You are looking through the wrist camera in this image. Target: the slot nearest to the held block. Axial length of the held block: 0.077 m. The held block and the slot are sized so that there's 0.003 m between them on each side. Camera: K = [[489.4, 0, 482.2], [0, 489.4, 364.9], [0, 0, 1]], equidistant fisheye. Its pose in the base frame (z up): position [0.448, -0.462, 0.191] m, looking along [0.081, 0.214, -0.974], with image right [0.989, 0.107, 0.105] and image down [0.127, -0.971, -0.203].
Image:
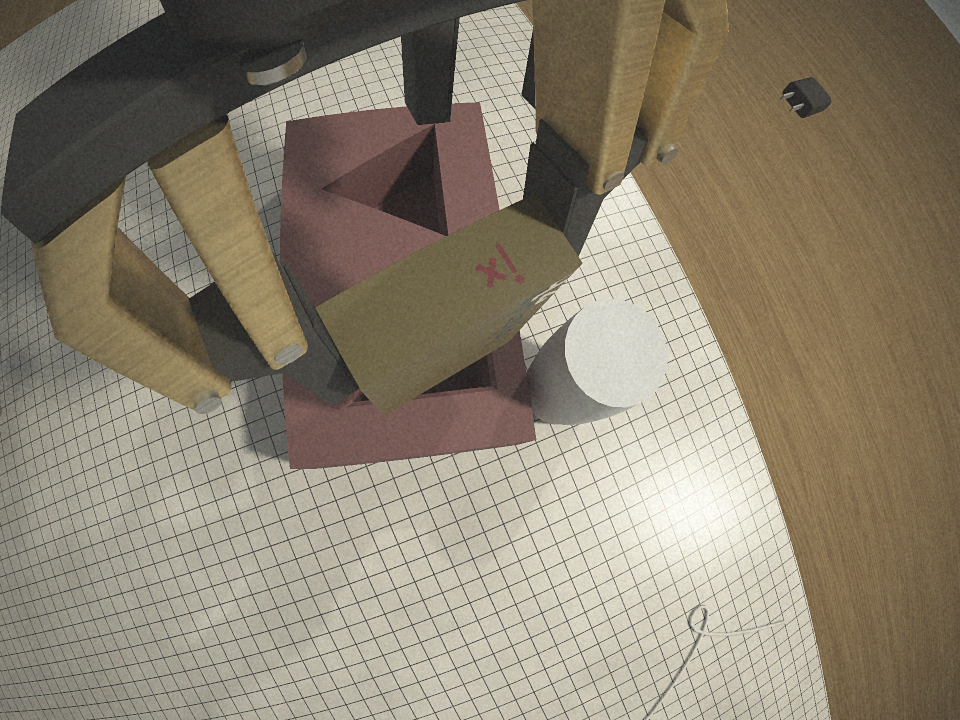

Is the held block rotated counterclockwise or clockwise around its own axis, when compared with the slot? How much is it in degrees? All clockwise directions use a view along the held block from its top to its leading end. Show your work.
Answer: Across its leading end, its midline runs from (420, 334) to (447, 378)
Matched to the slot, that would run from (430, 331) to (436, 381)
So it's rolled about 24° counterclockwise
=> counterclockwise, 24°
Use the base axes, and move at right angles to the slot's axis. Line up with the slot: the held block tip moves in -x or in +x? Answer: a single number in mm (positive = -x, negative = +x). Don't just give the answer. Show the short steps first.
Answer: Move right ≈ -5.9 mm, along [0.99, 0.11, 0.00]
Move down in the image ≈ -2.8 mm, along [0.11, -0.99, 0.00]
x: -5.9 × 0.99 + -2.8 × 0.11 = -6.1 mm
=> 6.1
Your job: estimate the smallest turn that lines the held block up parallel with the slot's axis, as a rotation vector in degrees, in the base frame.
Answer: [-2, -3, 0]
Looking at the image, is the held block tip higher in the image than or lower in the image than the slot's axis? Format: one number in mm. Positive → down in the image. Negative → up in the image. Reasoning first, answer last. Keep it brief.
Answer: Leading end at (433, 356), slot at (418, 364)
Gap along the axis ≈ 27.1 mm
Pushed straight in, it lands at (433, 371)
Its miss has a component of 6.9 px down in the image
Scale that way ≈ 2.48 px/mm
Offset = 6.9 / 2.48 = 2.8 mm
=> 2.8
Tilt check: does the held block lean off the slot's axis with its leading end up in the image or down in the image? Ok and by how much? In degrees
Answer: up, 2°
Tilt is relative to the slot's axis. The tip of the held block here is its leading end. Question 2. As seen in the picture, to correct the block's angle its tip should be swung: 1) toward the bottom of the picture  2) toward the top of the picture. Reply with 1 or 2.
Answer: 1
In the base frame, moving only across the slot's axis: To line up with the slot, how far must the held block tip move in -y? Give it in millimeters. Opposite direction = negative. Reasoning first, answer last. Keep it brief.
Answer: Move right ≈ -5.9 mm, along [0.99, 0.11, 0.00]
Move down in the image ≈ -2.8 mm, along [0.11, -0.99, 0.00]
y: -5.9 × 0.11 + -2.8 × -0.99 = 2.1 mm
=> -2.1
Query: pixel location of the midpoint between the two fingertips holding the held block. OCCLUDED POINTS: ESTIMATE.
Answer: (443, 307)
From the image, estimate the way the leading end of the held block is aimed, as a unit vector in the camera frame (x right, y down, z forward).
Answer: [-0.15, 0.16, 0.98]
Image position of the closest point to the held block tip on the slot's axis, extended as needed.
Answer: (416, 347)
